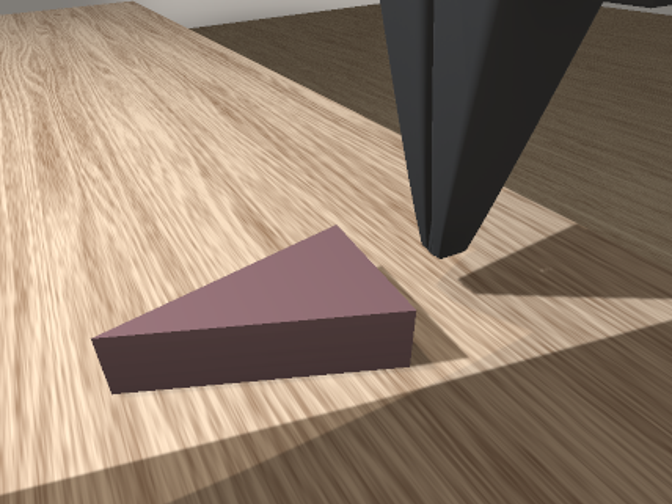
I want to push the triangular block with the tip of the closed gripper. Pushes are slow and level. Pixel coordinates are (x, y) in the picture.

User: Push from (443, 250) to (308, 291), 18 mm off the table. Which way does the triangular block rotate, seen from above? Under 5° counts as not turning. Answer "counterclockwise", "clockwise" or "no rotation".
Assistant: no rotation

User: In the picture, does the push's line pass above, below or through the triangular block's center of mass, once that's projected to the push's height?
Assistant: Through it

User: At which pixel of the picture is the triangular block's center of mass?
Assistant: (289, 313)

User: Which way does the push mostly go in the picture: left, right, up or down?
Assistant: left
